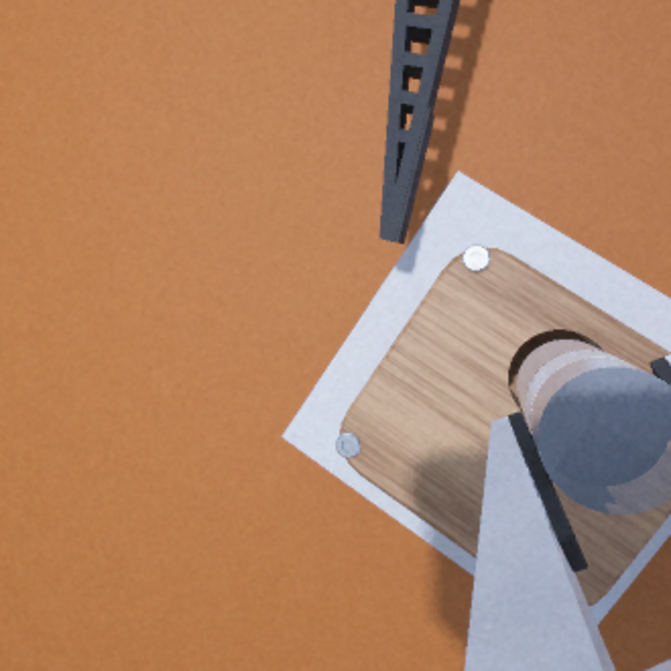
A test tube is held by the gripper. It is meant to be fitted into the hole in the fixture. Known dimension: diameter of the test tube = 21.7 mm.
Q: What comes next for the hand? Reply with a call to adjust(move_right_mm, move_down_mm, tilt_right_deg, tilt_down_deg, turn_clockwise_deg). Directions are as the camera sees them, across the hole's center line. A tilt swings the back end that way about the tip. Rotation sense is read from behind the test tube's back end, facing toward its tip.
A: adjust(0.0, -0.2, 0, 0, 0)

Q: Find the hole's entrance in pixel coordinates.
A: (559, 378)

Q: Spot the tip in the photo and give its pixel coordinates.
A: (565, 386)

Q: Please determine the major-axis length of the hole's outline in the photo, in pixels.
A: 105 px

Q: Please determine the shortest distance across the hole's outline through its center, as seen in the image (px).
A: 97 px

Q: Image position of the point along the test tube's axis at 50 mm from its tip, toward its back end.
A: (598, 421)

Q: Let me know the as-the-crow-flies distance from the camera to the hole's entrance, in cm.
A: 20.5 cm

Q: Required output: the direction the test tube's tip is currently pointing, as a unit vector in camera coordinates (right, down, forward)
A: [0.27, -0.04, 0.96]

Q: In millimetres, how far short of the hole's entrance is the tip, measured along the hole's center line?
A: Unclear from nearly end-on: about 9 to 30 mm. A look from the side would settle it.

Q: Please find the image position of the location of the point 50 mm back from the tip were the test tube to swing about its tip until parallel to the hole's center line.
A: (597, 421)

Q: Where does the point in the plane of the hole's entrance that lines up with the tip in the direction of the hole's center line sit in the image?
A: (559, 379)

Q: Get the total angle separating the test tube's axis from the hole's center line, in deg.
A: 0.1°
